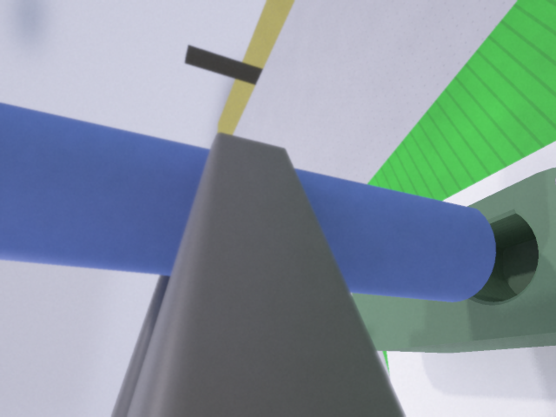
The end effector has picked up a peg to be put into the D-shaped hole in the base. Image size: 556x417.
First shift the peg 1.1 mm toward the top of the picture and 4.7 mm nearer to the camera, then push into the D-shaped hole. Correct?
No. That move goes the wrong way. Move the peg 1.1 mm toward the top of the picture and 4.7 mm further from the camera. Then push it straight in.
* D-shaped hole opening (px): (486, 252)
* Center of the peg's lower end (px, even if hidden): (449, 250)
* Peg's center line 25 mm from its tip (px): (366, 237)
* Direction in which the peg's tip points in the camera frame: [0.92, 0.16, 0.35]
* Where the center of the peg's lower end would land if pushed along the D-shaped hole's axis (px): (501, 259)
